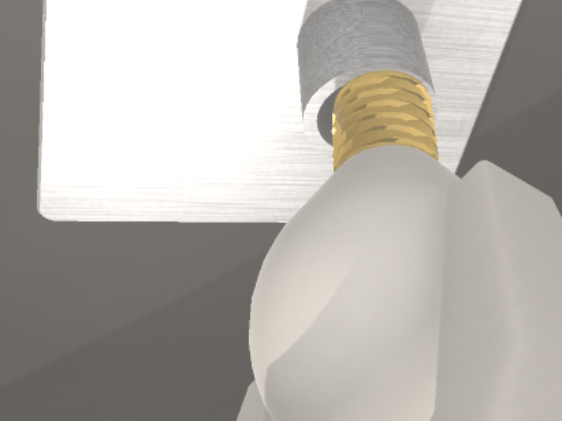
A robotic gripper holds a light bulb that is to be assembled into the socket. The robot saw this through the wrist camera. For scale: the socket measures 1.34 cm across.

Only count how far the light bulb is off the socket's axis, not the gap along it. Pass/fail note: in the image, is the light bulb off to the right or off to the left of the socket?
Off to the right
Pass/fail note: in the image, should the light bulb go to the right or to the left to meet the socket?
To the left
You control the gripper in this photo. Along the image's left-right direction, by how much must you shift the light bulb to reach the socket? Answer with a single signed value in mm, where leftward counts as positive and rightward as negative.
+2 mm
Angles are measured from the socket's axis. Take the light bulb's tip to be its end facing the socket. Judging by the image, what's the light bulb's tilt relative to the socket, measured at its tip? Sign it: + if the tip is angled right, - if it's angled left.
4°
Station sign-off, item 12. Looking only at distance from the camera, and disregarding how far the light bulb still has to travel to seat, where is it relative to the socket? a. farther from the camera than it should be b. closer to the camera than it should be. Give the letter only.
b
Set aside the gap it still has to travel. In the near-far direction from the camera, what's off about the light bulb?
It's too near the camera.
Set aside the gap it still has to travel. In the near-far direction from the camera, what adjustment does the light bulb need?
Move it farther from the camera.
